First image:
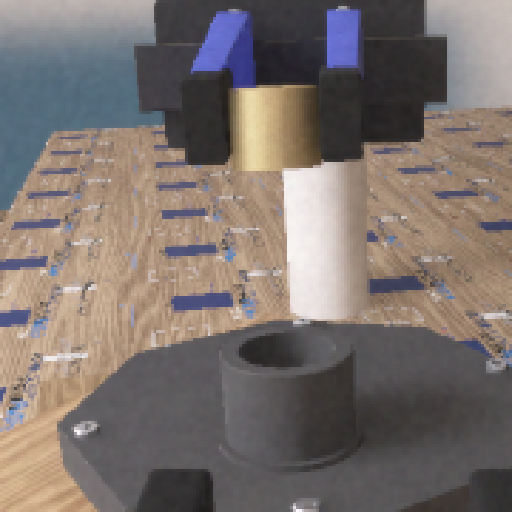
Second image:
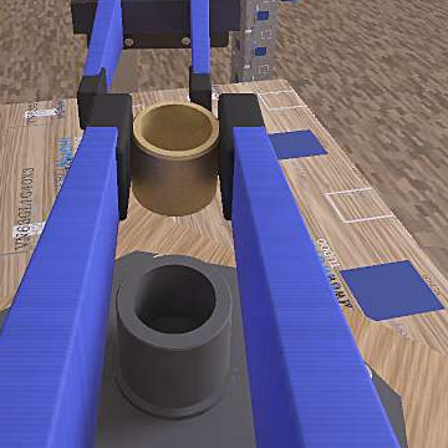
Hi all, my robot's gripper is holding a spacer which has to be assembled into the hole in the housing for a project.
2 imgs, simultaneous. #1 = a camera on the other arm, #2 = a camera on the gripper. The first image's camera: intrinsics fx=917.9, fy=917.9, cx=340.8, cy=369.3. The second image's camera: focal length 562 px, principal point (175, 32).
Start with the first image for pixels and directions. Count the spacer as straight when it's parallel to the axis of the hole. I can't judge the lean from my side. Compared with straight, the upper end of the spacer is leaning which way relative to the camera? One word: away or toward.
away
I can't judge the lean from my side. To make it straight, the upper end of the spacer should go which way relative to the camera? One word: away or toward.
toward
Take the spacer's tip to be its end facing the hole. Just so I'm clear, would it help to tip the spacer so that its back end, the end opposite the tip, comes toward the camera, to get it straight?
Yes
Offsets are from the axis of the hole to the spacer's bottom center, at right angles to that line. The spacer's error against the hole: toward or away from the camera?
Away
